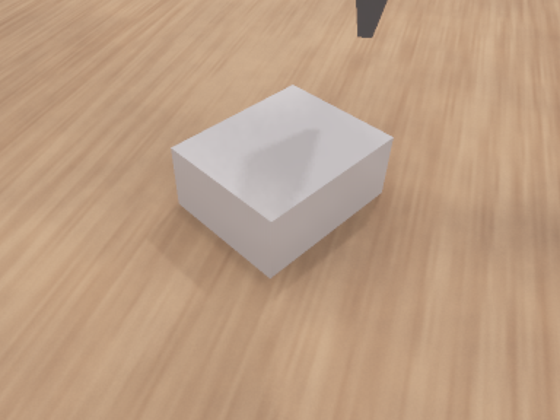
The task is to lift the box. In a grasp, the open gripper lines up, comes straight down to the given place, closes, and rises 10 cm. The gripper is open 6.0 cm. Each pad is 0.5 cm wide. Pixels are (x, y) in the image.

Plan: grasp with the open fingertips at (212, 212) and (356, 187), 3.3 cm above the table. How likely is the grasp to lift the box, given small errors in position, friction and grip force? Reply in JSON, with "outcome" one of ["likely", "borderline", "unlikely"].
{"outcome": "unlikely"}
